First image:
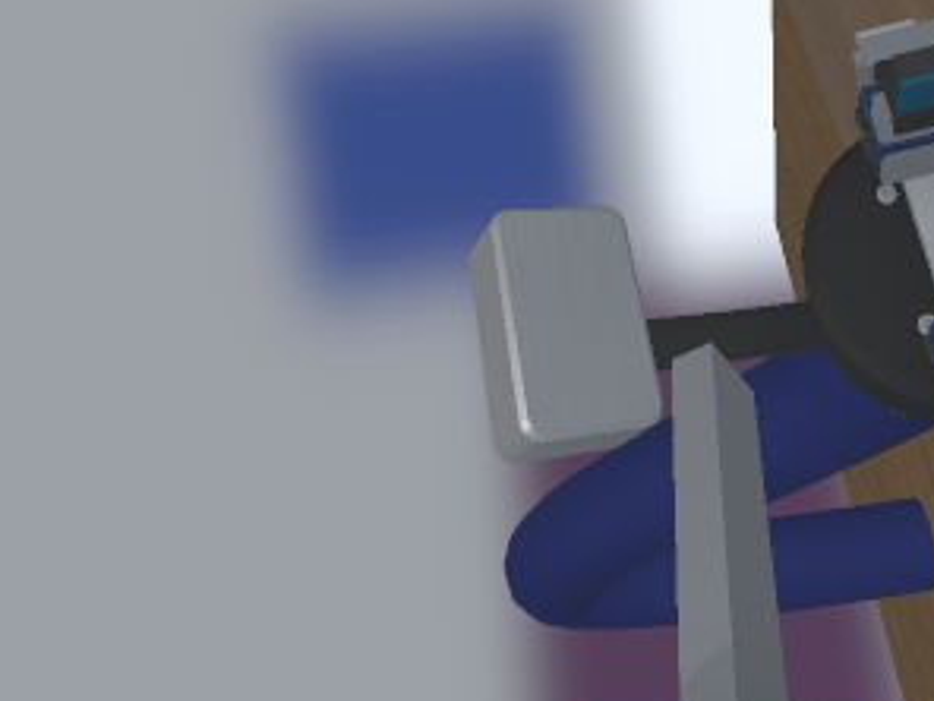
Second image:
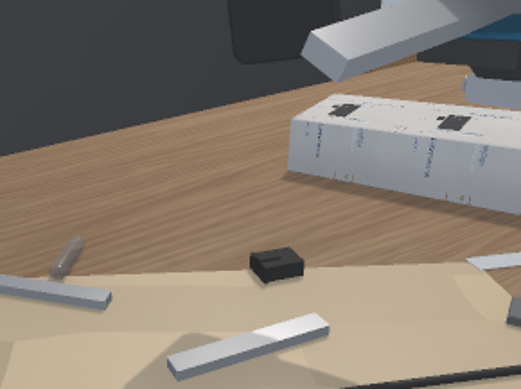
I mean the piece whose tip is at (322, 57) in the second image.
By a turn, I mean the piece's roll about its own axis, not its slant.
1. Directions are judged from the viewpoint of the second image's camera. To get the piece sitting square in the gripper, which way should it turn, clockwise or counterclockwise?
Counterclockwise

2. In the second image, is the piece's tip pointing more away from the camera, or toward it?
Toward
